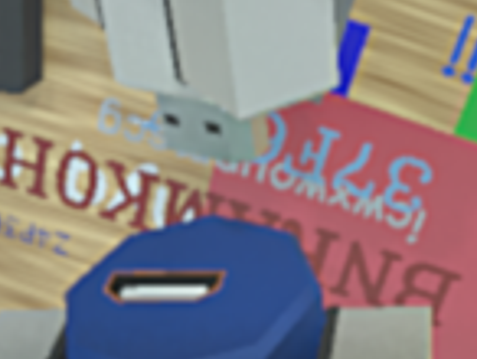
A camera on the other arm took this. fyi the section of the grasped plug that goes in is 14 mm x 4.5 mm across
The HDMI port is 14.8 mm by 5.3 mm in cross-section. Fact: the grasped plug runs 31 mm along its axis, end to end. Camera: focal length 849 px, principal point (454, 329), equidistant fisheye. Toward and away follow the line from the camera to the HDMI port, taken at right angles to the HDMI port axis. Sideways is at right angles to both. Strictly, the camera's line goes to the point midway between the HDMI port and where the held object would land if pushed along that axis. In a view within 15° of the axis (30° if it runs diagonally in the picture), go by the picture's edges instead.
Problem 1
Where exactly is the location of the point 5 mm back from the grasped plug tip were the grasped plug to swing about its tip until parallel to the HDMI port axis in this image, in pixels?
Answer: (203, 109)
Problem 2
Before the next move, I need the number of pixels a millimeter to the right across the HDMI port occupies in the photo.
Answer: 7.9
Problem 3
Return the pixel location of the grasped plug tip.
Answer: (210, 148)
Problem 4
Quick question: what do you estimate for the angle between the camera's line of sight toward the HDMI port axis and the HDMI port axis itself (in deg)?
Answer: 55
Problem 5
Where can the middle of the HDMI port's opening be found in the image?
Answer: (161, 285)
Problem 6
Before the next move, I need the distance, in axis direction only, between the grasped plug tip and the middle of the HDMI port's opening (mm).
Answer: 17.4
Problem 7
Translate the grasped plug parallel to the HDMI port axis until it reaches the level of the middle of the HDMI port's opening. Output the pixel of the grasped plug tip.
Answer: (232, 269)
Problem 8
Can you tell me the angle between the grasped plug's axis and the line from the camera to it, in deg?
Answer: 63
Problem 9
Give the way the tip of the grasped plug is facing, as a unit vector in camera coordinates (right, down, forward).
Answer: [0.00, 0.76, 0.65]
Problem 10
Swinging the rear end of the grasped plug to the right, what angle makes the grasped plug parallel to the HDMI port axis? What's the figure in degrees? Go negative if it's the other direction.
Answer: 0
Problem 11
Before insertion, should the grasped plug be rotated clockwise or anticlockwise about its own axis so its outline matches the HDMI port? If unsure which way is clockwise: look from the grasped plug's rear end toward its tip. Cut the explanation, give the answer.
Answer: Anticlockwise
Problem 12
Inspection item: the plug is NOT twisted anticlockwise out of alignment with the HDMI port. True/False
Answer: True
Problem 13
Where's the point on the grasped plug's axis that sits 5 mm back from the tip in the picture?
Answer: (203, 109)
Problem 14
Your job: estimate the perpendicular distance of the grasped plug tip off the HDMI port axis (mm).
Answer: 9.2
